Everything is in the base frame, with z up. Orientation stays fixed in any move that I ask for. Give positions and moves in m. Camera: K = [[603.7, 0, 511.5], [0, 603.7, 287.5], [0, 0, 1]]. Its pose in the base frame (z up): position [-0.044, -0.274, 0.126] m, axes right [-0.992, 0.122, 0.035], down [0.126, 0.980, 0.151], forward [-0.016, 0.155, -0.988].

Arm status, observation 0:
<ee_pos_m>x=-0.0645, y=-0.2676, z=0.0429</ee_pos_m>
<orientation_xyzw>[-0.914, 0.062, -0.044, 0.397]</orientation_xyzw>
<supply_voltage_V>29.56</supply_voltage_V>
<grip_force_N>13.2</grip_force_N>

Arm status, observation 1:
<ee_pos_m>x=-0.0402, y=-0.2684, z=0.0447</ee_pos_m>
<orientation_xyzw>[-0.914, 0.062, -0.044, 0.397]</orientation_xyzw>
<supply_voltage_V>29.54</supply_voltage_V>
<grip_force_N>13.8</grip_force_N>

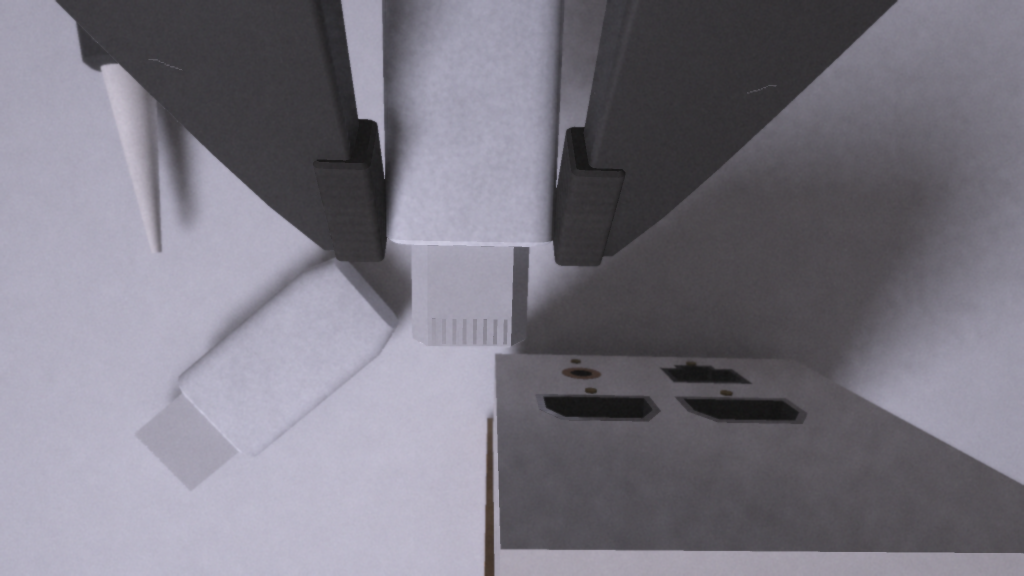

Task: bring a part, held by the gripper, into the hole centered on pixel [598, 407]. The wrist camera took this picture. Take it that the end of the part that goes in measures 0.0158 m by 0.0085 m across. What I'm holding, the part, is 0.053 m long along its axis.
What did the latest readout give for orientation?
[-0.914, 0.062, -0.044, 0.397]
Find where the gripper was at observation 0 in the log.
x=-0.0645, y=-0.2676, z=0.0429
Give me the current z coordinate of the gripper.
0.0447 m
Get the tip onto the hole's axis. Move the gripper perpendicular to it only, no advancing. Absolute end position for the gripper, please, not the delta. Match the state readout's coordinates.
x=-0.0598, y=-0.2654, z=0.0394
